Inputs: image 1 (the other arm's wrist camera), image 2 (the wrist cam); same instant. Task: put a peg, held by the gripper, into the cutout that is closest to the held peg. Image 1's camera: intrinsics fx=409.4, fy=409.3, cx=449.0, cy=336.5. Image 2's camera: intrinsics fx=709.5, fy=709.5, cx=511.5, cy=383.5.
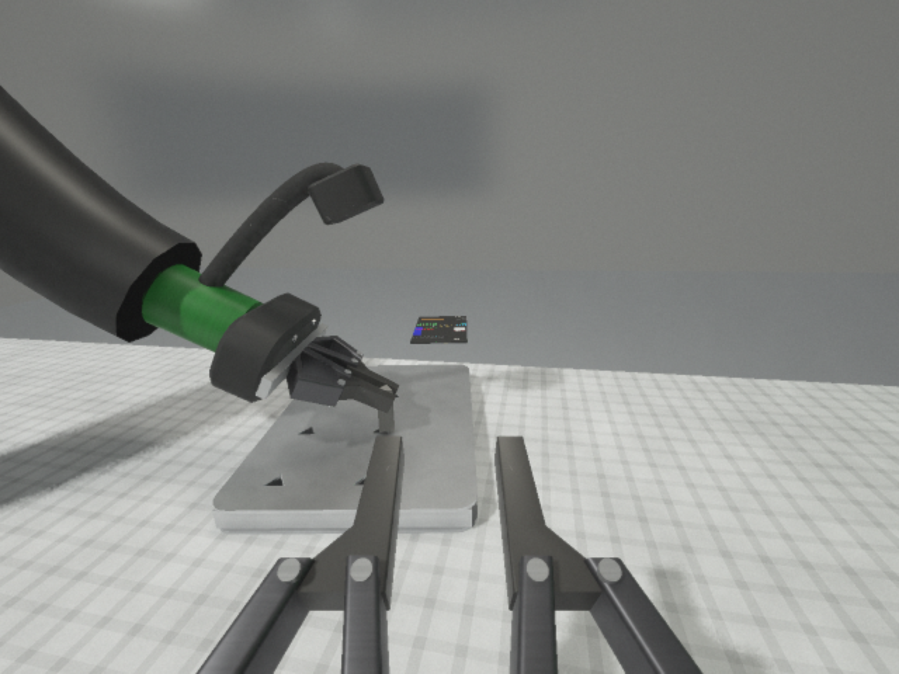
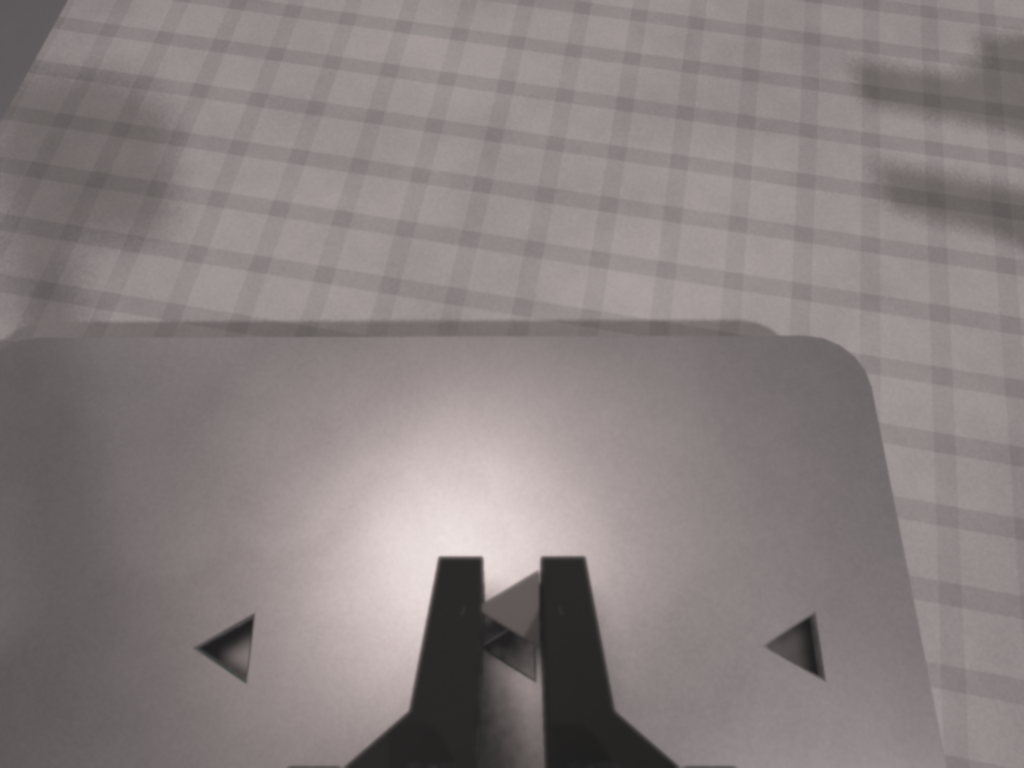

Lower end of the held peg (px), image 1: (388, 429)
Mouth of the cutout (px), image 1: (381, 430)
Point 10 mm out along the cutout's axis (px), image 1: (380, 418)
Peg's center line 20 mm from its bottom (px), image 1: (386, 404)
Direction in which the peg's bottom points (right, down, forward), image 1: [0.03, 0.96, 0.29]
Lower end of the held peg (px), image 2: (523, 618)
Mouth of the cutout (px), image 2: (516, 646)
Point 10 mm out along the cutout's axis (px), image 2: (516, 646)
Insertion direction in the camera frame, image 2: [0.00, 0.36, 0.93]
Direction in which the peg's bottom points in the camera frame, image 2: [0.04, 0.36, 0.93]
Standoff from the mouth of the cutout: 1 mm
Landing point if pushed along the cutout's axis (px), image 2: (523, 618)
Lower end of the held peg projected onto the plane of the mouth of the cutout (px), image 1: (388, 431)
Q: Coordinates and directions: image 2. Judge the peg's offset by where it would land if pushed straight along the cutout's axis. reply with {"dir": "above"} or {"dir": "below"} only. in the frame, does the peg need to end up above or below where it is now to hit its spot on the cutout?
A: {"dir": "below"}
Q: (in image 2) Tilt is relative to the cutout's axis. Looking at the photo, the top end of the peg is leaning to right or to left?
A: left
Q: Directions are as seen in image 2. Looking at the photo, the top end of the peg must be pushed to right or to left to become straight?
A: right
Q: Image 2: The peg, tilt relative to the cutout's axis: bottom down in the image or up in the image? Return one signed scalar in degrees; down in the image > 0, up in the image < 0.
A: 0.0
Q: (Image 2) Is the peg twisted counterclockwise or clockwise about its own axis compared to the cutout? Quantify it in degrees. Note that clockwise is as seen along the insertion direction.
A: 0.2° clockwise
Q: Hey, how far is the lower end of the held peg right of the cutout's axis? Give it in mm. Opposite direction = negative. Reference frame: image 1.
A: 5
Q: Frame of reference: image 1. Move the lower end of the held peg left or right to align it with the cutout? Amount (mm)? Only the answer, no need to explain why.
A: 5 mm left
